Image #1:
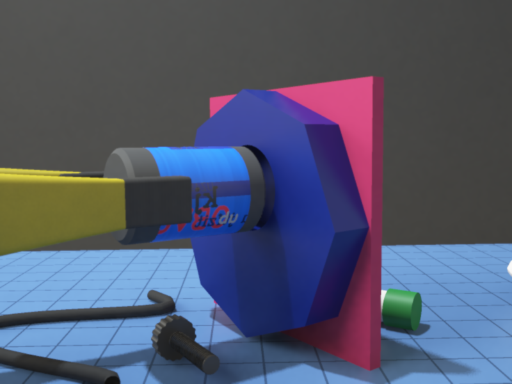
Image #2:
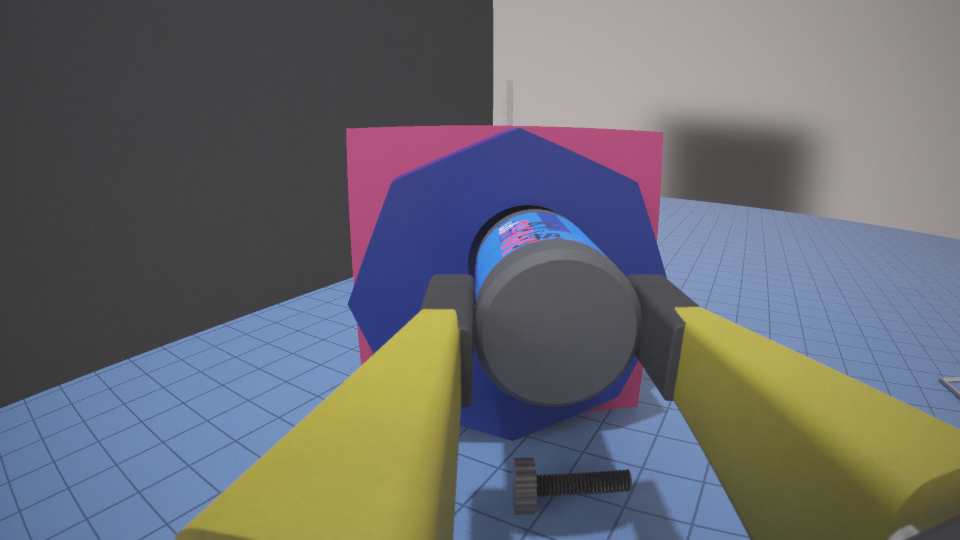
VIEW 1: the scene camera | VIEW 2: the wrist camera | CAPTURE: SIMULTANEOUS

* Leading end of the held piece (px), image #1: [244, 188]
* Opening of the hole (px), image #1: [248, 188]
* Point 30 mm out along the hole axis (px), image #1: [192, 192]
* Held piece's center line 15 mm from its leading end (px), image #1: [216, 190]
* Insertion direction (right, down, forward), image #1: [0.80, -0.07, 0.59]
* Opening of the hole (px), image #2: [526, 263]
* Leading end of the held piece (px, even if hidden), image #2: [533, 265]
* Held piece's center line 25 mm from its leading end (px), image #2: [542, 287]
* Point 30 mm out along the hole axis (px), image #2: [543, 289]
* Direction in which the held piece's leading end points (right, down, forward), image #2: [0.00, -0.27, 0.96]
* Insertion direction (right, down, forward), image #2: [-0.08, -0.27, 0.96]
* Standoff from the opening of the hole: 3.2 mm
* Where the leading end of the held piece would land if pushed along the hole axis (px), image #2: [531, 263]
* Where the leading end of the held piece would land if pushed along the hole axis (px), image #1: [250, 188]

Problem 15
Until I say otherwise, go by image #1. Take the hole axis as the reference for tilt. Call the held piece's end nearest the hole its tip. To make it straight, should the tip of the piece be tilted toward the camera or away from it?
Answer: The tip should be tilted 4° away from the camera.

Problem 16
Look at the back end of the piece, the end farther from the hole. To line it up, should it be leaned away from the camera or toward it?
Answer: Toward it

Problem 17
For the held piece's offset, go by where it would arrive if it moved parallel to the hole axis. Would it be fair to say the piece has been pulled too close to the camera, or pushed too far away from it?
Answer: pulled
